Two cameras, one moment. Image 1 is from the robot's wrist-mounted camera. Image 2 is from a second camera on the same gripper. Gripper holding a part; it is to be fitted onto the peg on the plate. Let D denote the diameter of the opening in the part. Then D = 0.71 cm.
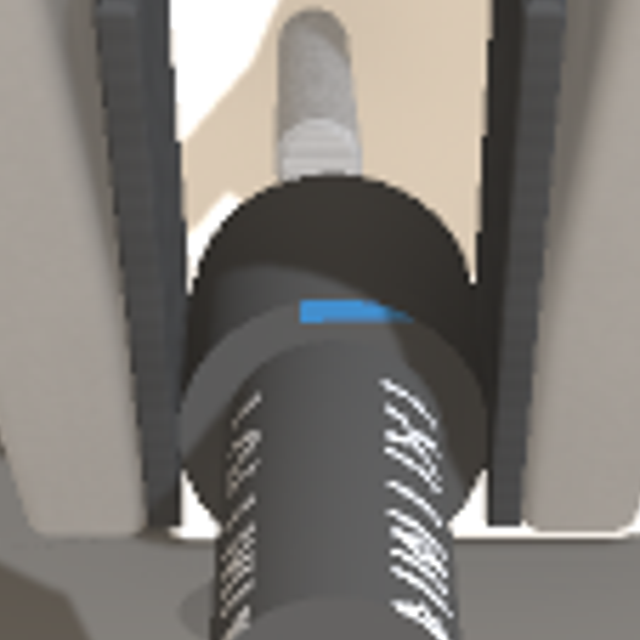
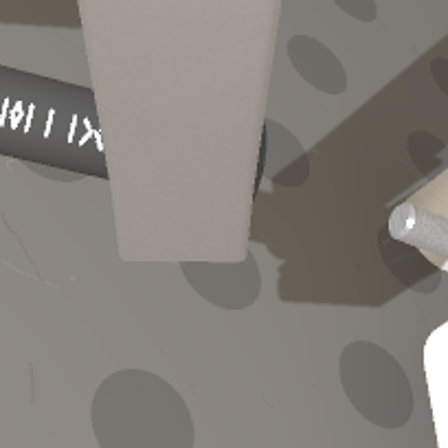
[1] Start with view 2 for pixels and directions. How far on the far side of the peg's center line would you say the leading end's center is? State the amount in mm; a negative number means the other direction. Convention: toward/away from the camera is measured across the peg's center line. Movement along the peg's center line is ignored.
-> 1.2
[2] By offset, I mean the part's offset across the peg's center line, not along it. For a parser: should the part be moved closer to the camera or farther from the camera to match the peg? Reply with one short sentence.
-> It should be moved closer to the camera.
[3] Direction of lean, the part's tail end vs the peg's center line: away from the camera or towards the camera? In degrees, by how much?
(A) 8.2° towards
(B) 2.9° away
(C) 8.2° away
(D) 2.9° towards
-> C
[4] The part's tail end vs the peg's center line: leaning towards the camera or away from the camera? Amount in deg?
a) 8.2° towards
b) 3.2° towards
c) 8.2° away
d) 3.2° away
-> c
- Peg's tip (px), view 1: [318, 164]
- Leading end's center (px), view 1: [332, 302]
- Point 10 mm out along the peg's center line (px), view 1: [319, 194]
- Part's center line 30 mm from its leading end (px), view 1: [334, 547]
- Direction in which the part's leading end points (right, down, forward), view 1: [-0.03, -0.55, 0.84]
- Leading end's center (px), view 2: [244, 170]
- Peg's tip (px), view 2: [398, 219]
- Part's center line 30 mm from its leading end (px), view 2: [64, 125]
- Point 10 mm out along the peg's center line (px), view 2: [354, 200]
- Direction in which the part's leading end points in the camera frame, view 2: [0.93, 0.21, 0.29]
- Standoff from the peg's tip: 30.9 mm
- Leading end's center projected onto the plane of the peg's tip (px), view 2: [390, 228]
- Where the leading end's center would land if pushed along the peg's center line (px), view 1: [326, 194]
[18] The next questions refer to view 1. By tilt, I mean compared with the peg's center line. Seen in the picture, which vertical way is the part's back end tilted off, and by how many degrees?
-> Down, 11.1°
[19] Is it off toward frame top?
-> No
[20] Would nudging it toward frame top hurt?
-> No
